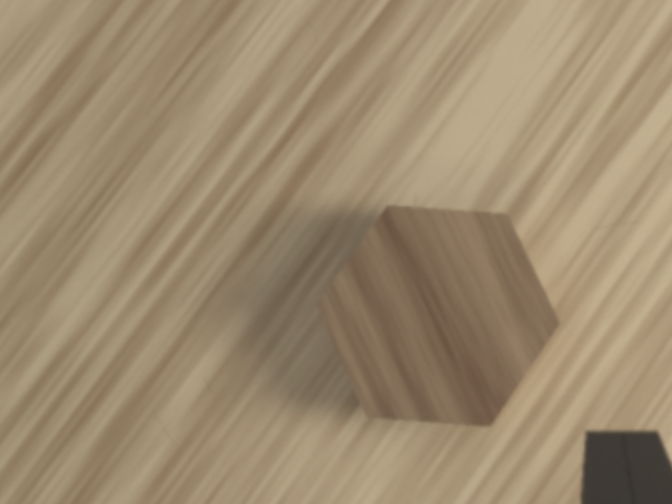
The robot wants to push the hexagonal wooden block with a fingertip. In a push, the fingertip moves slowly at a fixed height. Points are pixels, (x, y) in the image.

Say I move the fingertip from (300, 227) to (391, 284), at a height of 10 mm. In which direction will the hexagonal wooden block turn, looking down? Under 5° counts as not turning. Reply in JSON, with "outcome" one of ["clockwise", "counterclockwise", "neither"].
{"outcome": "neither"}
